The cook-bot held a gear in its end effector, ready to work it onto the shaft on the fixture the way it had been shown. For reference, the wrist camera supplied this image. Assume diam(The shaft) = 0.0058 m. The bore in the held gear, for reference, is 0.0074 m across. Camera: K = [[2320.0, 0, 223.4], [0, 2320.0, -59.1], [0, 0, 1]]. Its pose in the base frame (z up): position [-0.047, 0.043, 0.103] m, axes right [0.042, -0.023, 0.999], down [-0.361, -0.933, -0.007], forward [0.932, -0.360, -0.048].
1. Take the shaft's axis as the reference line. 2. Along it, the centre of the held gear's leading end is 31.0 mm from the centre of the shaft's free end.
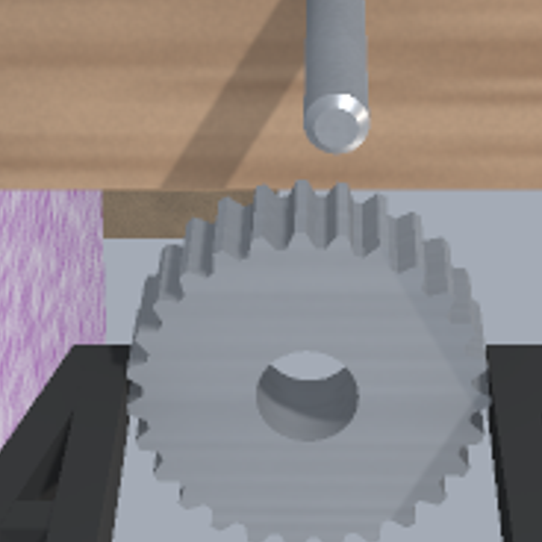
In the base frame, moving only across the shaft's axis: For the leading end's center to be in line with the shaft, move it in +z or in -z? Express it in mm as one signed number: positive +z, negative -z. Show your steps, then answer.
Move right ≈ 2.2 mm, along [0.00, -0.01, 1.00]
Move away from the camera ≈ -3.4 mm, along [-0.03, -1.00, -0.01]
z: 2.2 × 1.0 + -3.4 × -0.01 = 2.2 mm
Final answer: +2.2

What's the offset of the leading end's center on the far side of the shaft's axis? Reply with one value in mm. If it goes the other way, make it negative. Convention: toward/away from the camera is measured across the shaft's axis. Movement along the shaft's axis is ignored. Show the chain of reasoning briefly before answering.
Leading end at [308, 337], shaft at [336, 128]
Gap along the axis ≈ 31.0 mm
Pushed straight on, it lands at [311, 163]
Its miss has a component of 35.7 px away from the camera
Scale that way ≈ 10.43 px/mm
Offset = 35.7 / 10.43 = 3.4 mm
Final answer: +3.4

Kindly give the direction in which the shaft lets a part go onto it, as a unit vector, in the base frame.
[1.00, -0.03, 0.00]

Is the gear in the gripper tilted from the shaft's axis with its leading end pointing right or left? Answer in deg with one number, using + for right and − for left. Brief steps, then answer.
Leading end at [308, 337]
10 mm back along its center line: [307, 406]
If it were straight, that would be at [307, 406]
The difference has a component of 0.6 px left
At about 14.04 px/mm, that's 0.6 / 14.04 = 0.0 mm
Its tail end leans asin(0.0 / 10) = 0° that way
Final answer: 0

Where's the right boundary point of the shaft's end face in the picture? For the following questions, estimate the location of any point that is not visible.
[358, 128]

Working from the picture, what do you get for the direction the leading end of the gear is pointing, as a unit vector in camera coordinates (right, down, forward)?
[0.05, -0.33, 0.94]

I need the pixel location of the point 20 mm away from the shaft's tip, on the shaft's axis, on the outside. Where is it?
[337, 231]
